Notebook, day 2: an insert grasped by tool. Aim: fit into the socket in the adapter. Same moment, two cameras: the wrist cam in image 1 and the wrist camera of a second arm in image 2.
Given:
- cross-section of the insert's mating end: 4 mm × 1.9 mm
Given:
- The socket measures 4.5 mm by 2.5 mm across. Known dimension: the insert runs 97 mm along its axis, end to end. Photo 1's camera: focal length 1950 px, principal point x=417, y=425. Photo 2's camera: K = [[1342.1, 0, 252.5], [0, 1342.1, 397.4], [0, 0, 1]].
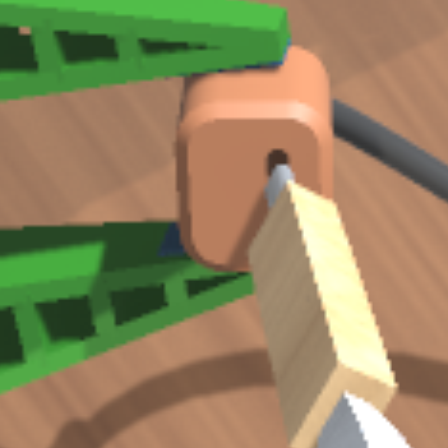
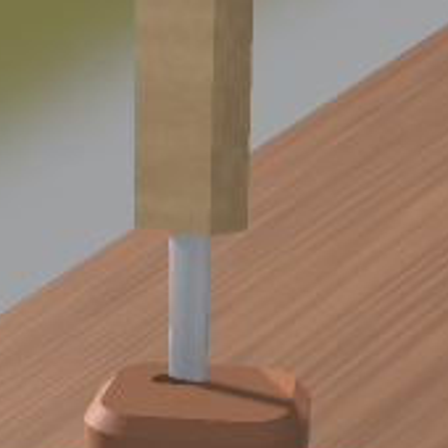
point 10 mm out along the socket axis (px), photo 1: x=277, y=203
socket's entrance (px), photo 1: x=277, y=169
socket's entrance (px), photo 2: x=176, y=379
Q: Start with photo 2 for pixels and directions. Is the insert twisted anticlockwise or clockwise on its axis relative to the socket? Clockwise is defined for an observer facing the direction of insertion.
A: clockwise
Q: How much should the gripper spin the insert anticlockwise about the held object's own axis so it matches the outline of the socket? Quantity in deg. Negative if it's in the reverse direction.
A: 30
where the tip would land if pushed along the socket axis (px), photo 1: x=277, y=179
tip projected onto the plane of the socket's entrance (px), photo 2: x=187, y=380
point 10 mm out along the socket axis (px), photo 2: x=176, y=275
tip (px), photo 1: x=277, y=180
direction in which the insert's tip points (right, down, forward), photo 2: [-0.03, 0.97, 0.26]
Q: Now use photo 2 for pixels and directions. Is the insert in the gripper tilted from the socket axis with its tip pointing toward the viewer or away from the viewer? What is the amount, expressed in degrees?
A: toward, 6 degrees
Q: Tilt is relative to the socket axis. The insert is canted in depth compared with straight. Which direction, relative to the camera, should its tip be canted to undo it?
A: Away from the camera
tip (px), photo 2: x=187, y=377
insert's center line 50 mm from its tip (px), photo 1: x=333, y=384
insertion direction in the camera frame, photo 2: [-0.02, 0.94, 0.35]
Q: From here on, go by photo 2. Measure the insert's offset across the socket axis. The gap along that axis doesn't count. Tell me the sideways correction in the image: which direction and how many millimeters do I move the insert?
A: Left, 1 mm
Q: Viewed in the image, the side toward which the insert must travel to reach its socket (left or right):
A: Left
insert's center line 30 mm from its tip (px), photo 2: x=193, y=43
